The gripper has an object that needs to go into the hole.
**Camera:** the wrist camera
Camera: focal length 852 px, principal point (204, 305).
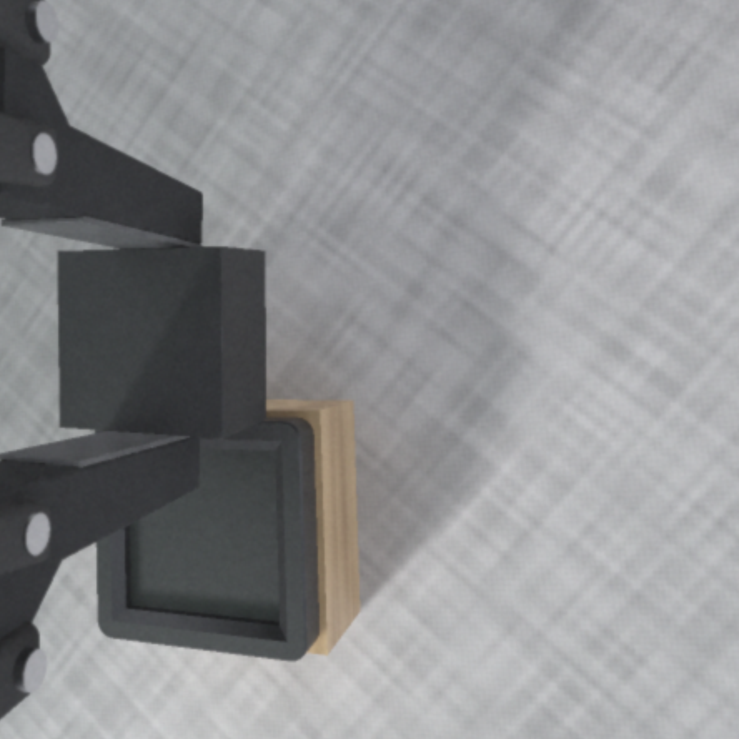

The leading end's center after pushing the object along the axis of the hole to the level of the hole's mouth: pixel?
(191, 333)

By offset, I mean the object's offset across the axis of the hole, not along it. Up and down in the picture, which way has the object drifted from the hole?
Up

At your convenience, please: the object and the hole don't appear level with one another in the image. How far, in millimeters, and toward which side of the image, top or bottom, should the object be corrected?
Toward the bottom, 36 mm

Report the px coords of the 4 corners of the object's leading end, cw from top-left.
(117, 254), (265, 250), (267, 418), (118, 410)

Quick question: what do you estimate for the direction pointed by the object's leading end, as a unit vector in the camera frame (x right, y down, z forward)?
[0.39, -0.03, 0.92]

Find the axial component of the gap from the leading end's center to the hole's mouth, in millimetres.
1 mm

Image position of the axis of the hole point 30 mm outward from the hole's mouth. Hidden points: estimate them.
(114, 577)

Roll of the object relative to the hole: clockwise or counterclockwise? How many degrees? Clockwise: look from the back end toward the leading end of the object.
clockwise, 2°

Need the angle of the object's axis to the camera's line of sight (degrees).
24°

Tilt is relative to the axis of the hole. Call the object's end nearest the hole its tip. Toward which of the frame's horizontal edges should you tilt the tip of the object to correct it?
Toward the bottom edge

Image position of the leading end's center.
(189, 333)

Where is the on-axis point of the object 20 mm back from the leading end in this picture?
(139, 340)

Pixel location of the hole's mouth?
(193, 534)
